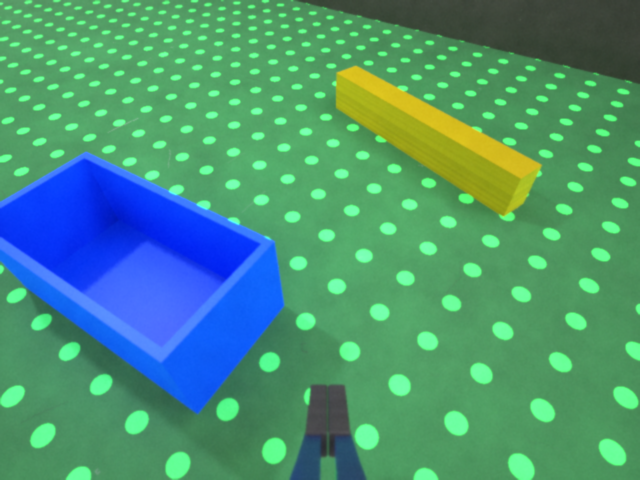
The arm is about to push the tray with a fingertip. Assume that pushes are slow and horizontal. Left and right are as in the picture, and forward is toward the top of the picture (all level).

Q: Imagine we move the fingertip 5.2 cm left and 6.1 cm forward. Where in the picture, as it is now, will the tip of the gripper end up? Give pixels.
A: (212, 262)

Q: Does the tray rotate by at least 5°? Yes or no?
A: Yes
